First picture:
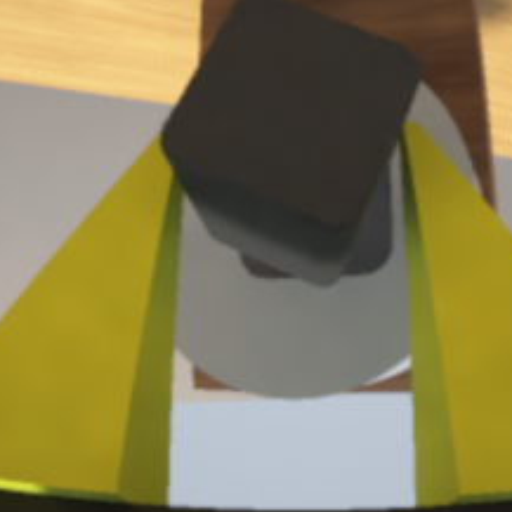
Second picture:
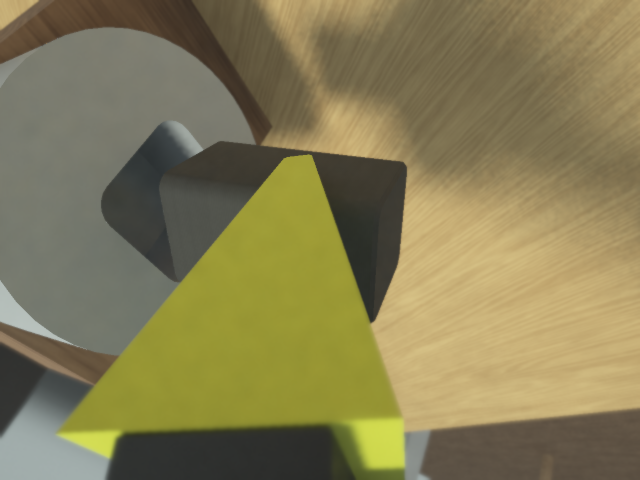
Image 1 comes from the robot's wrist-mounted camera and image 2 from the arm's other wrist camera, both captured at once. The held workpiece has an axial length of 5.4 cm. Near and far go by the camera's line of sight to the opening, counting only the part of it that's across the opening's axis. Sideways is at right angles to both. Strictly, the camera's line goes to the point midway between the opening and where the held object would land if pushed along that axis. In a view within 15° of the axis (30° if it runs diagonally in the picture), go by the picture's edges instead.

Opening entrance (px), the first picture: (312, 197)
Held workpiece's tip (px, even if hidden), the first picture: (296, 199)
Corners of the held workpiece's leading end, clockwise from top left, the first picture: (264, 116), (385, 167), (331, 289), (205, 231)
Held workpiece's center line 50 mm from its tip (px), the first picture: (294, 110)
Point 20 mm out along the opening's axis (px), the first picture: (284, 180)
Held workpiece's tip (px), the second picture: (200, 209)
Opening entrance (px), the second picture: (178, 202)
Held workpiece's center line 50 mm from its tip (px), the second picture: (374, 238)
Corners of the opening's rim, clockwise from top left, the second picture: (171, 109), (243, 199), (184, 292), (89, 207)
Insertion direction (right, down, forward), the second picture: [-0.81, -0.03, 0.58]
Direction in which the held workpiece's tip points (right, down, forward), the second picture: [-0.94, -0.16, 0.30]
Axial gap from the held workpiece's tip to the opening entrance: 1.21 cm
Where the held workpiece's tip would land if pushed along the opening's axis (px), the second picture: (173, 209)
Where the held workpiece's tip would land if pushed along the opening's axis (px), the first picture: (312, 208)
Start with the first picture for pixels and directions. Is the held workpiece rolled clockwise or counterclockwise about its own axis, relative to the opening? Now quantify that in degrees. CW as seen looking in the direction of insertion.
Clockwise, 25°
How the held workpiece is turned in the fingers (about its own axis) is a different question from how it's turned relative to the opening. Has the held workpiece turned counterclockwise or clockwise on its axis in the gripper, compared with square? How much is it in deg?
Clockwise, 25°
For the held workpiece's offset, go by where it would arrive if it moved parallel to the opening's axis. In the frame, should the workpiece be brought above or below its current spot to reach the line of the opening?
Above
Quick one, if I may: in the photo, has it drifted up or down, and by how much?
Down, 2.3 mm
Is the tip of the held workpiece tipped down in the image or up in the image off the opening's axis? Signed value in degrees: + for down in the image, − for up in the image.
+14
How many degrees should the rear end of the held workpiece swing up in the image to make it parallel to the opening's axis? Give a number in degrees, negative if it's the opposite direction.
-14
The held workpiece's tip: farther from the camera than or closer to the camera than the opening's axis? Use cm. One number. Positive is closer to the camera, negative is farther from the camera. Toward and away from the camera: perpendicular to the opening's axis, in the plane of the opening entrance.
+0.15
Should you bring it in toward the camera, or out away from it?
Out away from it
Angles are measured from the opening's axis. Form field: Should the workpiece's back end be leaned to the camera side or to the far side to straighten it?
The back end should be leaned 13° to the far side.
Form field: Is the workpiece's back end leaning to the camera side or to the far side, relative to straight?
The back end leans 13° to the camera side.
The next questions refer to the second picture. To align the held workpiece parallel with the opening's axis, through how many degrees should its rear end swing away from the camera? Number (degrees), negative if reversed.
-17
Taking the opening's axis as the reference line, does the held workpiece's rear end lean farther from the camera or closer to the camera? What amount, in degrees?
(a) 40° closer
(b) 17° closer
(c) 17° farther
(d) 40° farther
c
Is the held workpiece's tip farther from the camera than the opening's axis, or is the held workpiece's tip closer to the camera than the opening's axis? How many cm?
Closer, 0.19 cm
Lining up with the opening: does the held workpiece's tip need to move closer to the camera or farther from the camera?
Farther
